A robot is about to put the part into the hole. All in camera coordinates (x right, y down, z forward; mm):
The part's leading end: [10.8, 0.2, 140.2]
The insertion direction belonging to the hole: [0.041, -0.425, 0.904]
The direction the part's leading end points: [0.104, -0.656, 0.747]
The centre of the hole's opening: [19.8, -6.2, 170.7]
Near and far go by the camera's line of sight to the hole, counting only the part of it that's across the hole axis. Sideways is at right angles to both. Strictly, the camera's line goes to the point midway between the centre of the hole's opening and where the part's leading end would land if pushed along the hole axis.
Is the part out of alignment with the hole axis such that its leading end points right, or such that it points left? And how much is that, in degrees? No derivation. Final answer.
Right, 6°

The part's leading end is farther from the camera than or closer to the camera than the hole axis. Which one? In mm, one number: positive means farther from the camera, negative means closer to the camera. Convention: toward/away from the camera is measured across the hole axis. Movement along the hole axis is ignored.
-8.2

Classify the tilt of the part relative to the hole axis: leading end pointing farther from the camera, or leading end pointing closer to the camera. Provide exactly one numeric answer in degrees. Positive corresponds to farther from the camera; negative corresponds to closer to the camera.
-15

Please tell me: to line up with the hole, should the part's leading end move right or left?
Right
